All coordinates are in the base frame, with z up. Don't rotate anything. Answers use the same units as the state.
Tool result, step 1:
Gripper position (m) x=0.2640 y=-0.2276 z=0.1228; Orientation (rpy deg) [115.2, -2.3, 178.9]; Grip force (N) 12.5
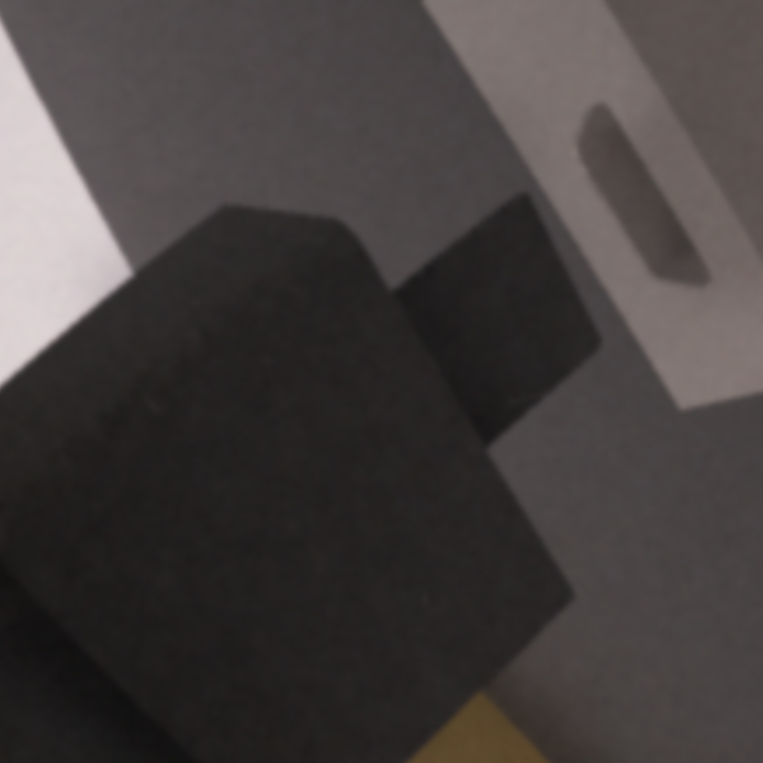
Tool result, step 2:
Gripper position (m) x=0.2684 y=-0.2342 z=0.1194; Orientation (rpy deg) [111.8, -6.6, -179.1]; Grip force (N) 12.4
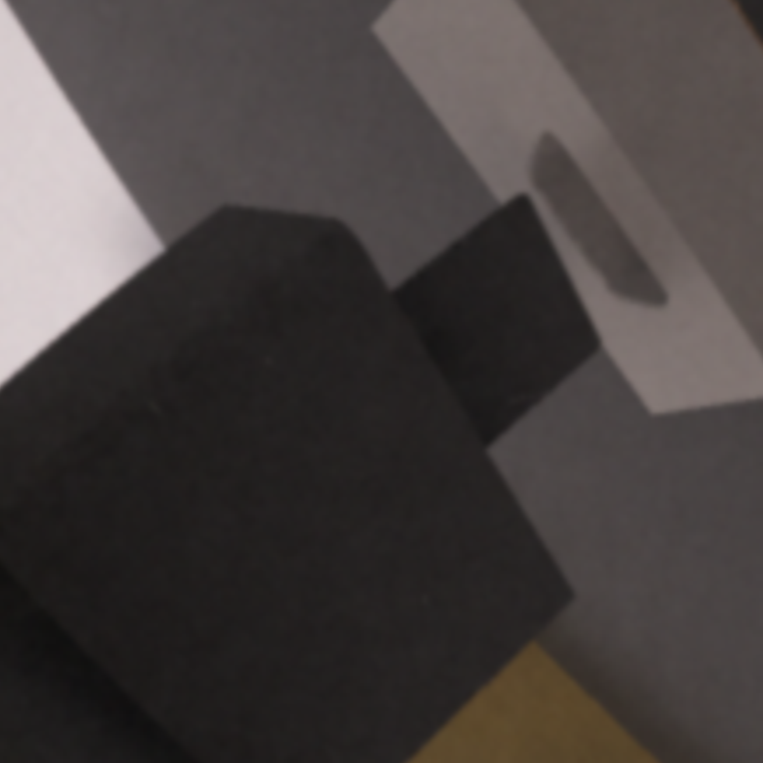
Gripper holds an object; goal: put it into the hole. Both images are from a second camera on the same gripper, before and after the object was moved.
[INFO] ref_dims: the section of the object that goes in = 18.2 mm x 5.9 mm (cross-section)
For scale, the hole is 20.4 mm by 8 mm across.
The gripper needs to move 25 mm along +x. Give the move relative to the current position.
x=0.0250 y=0.0000 z=0.0000

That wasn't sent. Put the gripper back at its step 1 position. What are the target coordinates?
x=0.2640 y=-0.2276 z=0.1228

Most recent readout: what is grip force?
12.4 N
